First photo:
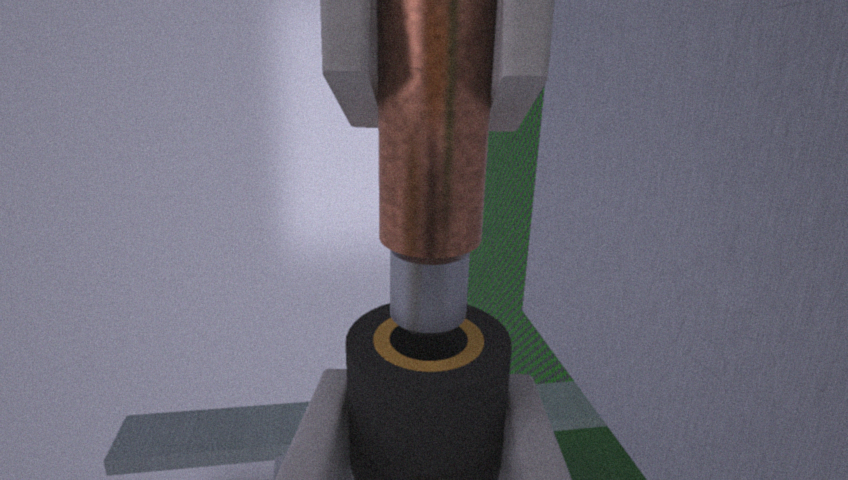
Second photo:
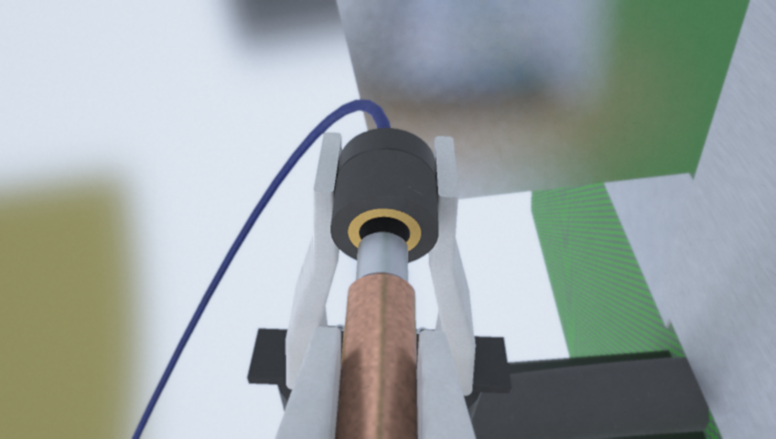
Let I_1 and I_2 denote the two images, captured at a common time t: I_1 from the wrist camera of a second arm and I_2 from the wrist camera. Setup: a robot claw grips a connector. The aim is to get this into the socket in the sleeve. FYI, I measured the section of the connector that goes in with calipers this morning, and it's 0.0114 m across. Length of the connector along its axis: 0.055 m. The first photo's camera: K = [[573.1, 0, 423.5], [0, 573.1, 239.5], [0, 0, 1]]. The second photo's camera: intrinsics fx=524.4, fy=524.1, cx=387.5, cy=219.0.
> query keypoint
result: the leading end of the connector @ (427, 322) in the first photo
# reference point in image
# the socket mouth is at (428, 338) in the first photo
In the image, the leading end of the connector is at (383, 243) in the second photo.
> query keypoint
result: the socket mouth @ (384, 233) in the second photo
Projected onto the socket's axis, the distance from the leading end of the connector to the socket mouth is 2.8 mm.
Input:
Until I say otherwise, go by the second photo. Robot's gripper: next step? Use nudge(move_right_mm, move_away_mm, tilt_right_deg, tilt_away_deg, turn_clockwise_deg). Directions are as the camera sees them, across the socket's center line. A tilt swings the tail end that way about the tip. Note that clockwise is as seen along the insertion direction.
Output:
nudge(0.2, 0.0, 0, 0, 0)
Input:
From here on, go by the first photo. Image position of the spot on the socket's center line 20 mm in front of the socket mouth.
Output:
(431, 215)
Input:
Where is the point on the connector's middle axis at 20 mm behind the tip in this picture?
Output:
(431, 196)
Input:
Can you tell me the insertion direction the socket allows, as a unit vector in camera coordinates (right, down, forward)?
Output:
[-0.02, 0.92, 0.39]
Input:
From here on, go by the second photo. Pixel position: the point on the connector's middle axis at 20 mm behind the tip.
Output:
(380, 319)
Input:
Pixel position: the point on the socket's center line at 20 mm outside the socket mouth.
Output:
(381, 307)
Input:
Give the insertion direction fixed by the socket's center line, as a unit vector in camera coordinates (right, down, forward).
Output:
[0.03, -0.74, 0.67]
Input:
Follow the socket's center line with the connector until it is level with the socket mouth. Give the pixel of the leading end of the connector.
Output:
(383, 233)
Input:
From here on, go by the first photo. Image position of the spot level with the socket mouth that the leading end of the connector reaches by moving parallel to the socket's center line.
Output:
(427, 338)
